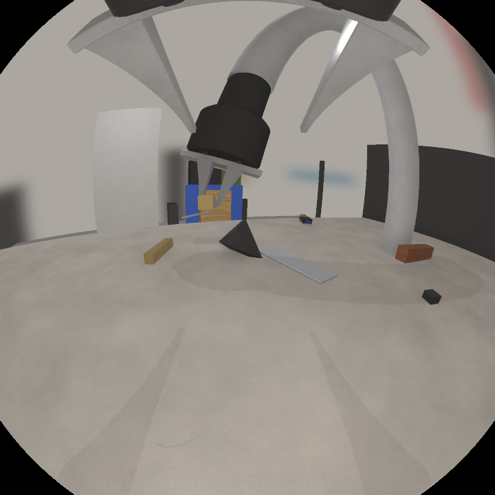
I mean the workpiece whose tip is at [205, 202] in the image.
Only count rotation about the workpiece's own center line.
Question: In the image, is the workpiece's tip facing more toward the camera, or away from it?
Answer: toward
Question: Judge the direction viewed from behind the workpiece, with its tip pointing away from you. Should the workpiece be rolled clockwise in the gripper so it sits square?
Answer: no
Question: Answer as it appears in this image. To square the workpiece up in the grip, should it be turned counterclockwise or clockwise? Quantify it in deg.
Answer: 16° clockwise
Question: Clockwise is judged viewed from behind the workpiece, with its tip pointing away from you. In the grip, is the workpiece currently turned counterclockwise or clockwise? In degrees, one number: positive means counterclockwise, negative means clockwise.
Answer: -16
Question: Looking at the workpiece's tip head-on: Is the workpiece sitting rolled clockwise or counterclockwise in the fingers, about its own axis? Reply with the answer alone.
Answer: counterclockwise
